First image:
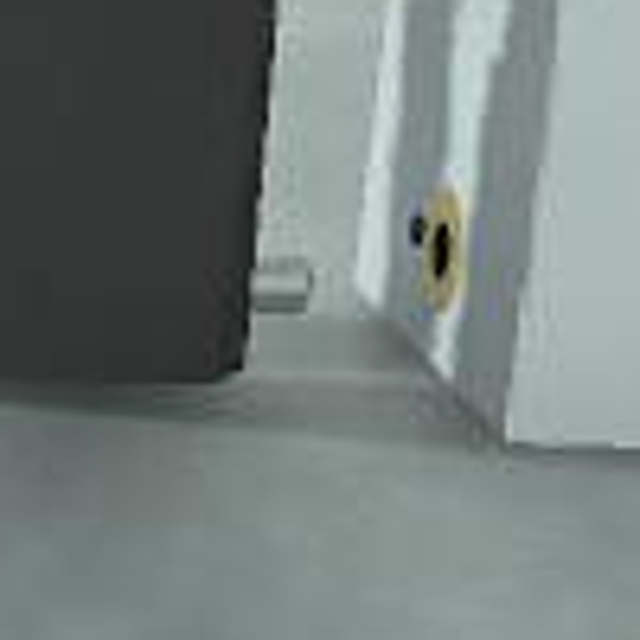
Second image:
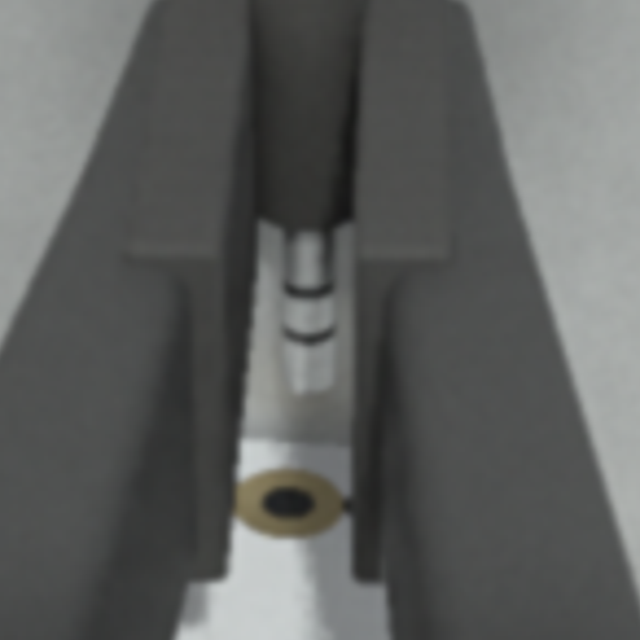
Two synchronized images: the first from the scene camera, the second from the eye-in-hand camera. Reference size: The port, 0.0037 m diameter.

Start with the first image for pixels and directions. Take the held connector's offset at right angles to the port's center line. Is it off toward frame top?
No
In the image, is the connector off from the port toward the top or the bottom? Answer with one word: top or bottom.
bottom
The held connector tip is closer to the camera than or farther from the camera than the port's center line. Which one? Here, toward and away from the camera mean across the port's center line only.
Farther
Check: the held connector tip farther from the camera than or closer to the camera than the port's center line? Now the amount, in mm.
Farther, 2 mm
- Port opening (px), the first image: [441, 250]
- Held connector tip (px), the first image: [306, 285]
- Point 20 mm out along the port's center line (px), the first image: [122, 235]
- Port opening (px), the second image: [288, 503]
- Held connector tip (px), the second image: [309, 383]
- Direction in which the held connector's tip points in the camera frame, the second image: [-0.01, 0.89, 0.45]
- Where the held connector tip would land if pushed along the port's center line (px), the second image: [303, 479]
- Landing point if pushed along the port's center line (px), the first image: [432, 291]
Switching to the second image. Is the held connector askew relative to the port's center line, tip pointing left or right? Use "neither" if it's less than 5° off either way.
neither
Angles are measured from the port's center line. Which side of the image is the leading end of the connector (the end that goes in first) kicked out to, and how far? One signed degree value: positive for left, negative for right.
-3°
